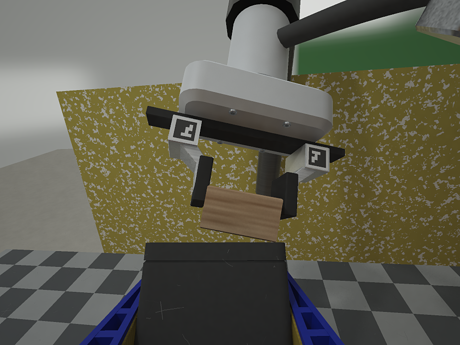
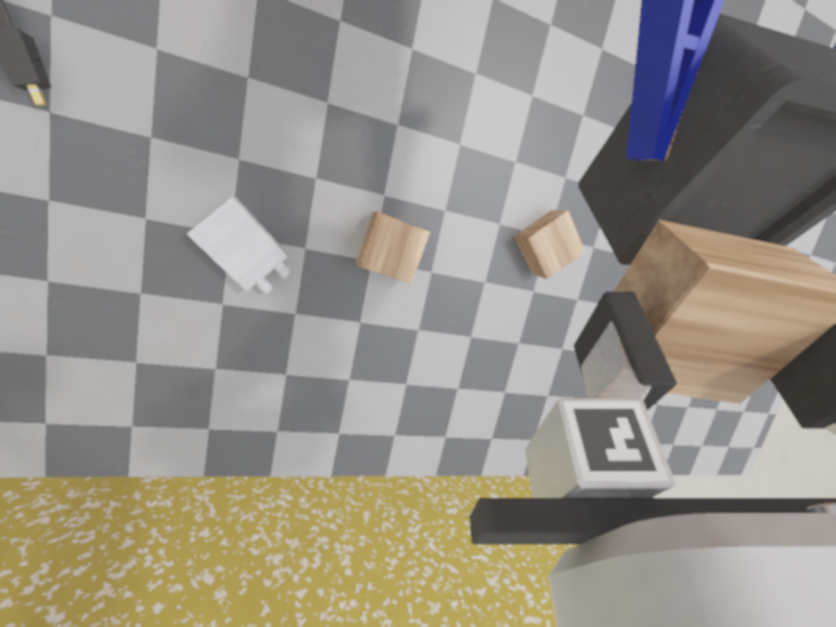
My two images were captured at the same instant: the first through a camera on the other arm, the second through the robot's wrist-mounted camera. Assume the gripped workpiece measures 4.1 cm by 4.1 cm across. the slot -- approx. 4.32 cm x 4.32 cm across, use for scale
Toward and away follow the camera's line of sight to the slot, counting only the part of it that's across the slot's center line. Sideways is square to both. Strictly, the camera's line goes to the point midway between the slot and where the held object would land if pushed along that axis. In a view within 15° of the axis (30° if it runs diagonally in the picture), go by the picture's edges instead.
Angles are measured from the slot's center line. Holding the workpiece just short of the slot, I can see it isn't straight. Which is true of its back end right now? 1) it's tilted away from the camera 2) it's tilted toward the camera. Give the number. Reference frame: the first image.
2
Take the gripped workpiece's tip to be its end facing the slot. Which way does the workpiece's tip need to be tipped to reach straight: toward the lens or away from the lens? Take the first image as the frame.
Toward the lens, by 16°.
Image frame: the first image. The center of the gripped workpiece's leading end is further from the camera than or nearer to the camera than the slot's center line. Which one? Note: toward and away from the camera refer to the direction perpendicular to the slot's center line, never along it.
further
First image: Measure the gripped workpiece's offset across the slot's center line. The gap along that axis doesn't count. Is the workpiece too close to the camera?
No.
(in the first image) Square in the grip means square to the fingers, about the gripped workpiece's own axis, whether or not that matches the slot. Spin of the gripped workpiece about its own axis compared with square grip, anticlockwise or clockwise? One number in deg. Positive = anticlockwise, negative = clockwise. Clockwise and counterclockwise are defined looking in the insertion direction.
-11
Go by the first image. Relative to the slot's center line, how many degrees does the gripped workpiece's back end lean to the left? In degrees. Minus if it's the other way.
-11
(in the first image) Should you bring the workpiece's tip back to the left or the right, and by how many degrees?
The right, 11°
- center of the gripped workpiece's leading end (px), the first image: (237, 229)
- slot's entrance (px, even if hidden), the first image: (218, 246)
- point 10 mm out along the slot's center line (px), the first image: (219, 225)
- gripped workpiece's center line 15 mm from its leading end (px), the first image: (241, 205)
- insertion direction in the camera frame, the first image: [0.00, 0.94, -0.35]
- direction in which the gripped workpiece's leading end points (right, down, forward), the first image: [-0.18, 0.98, -0.08]
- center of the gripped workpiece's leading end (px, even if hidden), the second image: (679, 293)
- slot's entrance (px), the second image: (762, 203)
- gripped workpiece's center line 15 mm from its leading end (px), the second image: (708, 325)
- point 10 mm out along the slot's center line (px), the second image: (786, 228)
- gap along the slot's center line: 11.4 mm
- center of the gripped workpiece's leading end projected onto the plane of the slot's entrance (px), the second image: (662, 265)
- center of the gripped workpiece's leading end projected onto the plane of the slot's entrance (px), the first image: (237, 249)
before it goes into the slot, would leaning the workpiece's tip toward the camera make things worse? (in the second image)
no
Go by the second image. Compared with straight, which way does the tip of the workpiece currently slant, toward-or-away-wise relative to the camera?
Away from the camera
